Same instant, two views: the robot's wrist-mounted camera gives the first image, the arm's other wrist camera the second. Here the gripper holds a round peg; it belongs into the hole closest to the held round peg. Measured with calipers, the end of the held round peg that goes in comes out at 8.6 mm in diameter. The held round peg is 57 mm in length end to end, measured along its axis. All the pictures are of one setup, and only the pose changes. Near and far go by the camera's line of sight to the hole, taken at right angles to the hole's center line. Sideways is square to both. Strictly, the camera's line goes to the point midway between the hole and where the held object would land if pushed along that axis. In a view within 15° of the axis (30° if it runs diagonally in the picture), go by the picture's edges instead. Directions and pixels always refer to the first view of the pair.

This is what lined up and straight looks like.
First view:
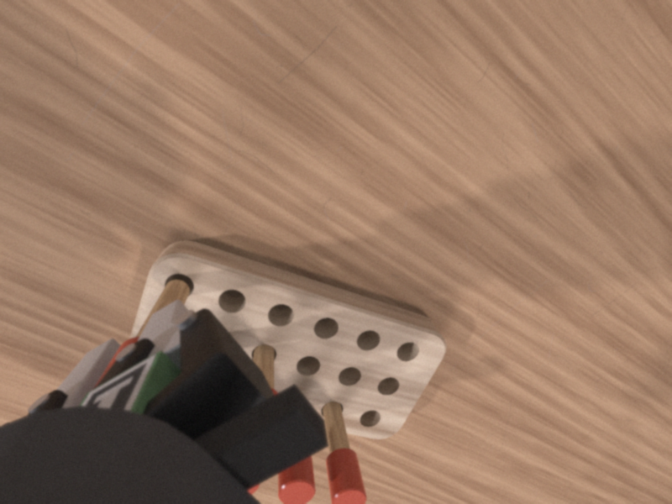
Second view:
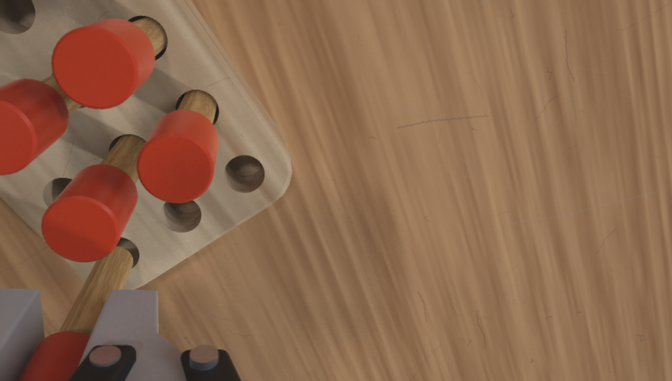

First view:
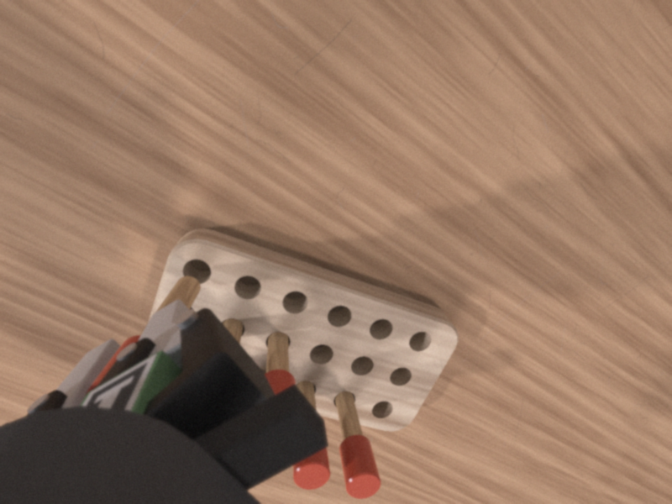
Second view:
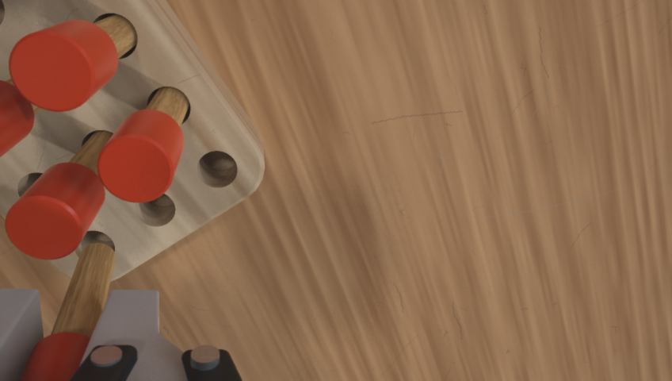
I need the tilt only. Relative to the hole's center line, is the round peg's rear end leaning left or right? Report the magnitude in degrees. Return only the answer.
Left, 2°
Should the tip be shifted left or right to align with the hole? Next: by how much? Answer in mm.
0 mm
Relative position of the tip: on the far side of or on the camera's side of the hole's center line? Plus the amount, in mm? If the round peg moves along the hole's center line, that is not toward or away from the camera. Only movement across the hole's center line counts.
Far side, 3 mm

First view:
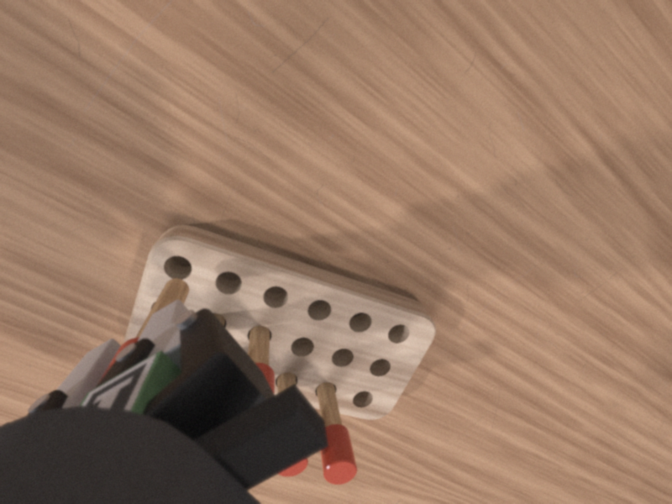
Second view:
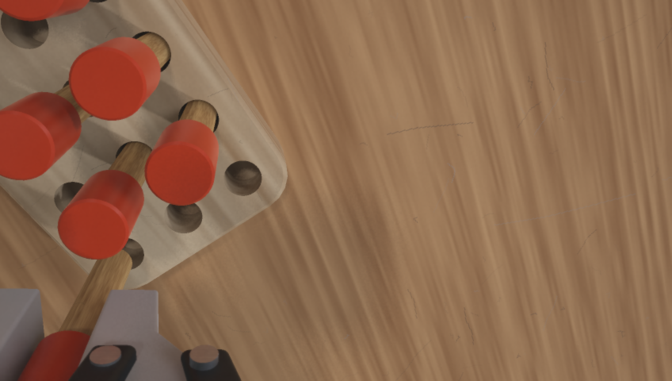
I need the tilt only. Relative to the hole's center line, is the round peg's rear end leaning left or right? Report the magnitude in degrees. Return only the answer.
0°
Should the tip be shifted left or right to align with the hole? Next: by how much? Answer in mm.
Left, 3 mm
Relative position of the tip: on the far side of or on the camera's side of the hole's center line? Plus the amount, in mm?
Far side, 2 mm

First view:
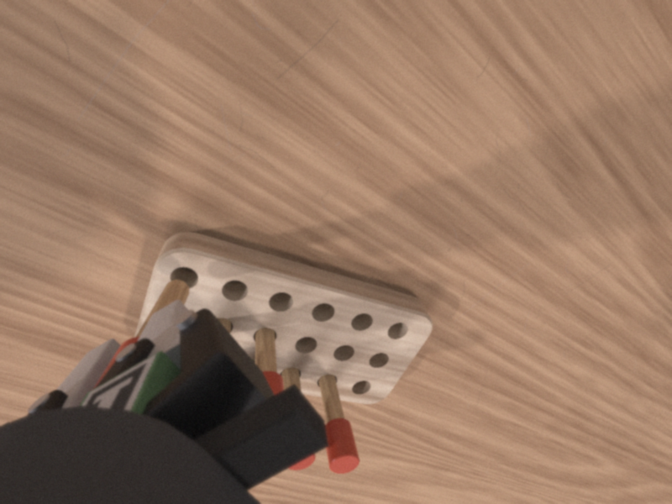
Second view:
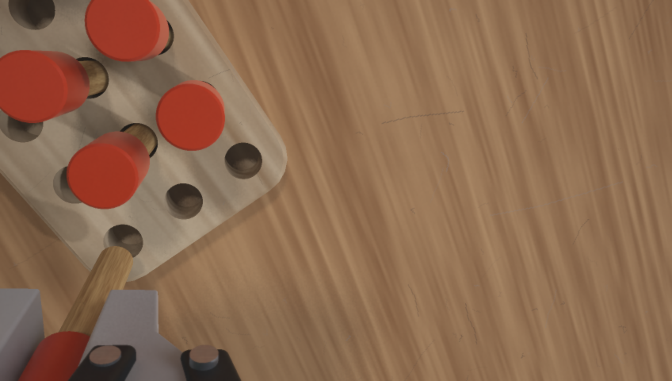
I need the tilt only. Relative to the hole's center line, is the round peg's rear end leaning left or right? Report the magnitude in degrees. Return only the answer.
Left, 5°
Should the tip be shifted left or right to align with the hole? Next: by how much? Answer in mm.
Right, 1 mm
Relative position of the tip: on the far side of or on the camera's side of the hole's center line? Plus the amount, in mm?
Camera's side, 1 mm
